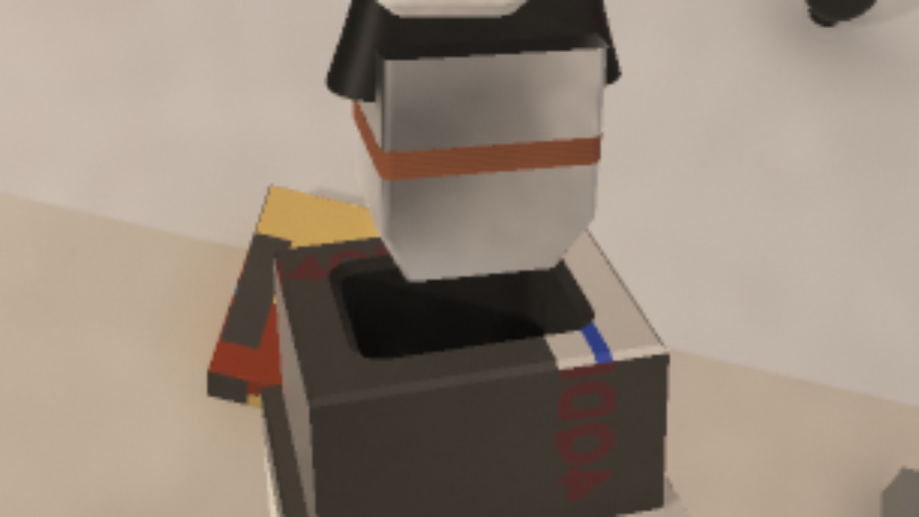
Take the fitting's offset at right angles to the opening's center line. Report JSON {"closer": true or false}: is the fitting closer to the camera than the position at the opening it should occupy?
{"closer": true}
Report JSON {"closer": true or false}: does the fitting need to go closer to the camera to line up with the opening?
{"closer": false}
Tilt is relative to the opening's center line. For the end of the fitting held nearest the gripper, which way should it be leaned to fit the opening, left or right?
left
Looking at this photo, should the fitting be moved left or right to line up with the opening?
It should be moved left.
